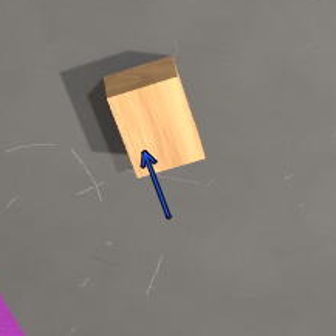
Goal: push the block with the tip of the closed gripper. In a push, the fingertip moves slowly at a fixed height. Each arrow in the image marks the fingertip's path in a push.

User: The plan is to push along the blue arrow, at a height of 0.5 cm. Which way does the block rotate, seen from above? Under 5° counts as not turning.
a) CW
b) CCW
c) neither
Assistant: a
